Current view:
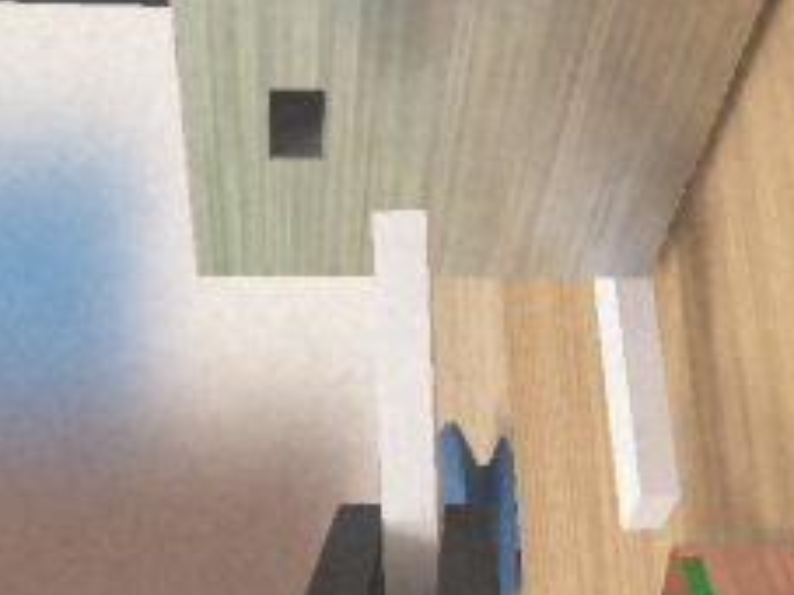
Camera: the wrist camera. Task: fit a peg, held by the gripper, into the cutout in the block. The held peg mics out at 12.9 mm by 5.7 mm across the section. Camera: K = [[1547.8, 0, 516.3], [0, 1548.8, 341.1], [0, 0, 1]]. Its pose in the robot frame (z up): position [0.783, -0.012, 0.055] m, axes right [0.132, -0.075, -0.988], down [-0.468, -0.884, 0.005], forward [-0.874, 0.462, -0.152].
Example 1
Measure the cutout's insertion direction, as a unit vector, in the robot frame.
[0.01, 1.00, 0.00]
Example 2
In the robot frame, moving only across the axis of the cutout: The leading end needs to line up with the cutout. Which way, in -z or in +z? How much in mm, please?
+z, 11.5 mm
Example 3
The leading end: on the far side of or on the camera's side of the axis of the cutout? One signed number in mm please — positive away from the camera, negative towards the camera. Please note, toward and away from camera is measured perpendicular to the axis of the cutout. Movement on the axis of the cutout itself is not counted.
-3.2
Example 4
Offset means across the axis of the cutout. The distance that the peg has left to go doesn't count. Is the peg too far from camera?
No
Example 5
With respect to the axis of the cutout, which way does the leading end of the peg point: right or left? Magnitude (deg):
0°
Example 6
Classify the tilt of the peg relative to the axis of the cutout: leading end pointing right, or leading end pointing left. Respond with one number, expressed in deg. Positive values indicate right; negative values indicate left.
0
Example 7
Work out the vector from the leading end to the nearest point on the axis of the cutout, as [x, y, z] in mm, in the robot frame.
[-3.8, 0.0, 11.5]
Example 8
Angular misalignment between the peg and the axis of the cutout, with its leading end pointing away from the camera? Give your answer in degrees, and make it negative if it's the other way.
-21
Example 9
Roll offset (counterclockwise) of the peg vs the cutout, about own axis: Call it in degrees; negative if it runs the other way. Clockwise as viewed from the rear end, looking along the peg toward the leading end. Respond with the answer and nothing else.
8
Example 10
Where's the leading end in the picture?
(402, 221)
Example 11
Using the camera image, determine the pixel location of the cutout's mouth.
(296, 125)
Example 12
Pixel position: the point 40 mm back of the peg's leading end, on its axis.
(414, 583)
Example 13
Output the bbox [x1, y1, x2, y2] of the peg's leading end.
[372, 209, 430, 233]
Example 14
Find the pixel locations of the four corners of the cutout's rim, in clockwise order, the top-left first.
(269, 90), (325, 91), (322, 158), (269, 158)
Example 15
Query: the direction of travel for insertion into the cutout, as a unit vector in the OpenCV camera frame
[-0.07, -0.89, 0.45]
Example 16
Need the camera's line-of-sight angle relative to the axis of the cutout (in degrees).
55°
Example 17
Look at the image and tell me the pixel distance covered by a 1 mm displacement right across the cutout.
8.6
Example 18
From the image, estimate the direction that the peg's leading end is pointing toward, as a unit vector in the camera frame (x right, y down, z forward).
[-0.04, -0.99, 0.11]
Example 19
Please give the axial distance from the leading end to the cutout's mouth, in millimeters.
15.5 mm
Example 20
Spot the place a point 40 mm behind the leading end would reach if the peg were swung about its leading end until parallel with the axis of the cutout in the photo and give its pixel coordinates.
(418, 563)
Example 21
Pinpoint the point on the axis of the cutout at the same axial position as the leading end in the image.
(298, 238)
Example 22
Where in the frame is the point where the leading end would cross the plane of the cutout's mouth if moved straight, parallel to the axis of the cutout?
(397, 108)
